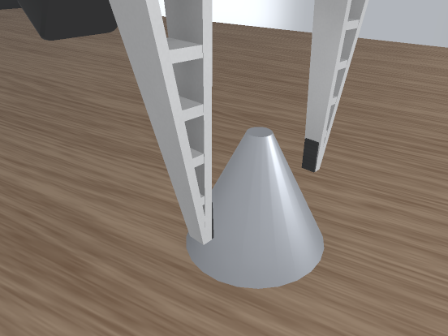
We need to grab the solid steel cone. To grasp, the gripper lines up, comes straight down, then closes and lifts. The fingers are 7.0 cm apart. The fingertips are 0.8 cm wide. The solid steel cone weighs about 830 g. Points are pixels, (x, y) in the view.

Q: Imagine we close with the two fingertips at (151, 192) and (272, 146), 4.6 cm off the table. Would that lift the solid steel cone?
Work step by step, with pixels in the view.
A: Way in: clear.
The fingers overlap it by 1.5 cm from their tips.
They meet a corner or a slope.
That's too steep for friction to hold.
Answer: No
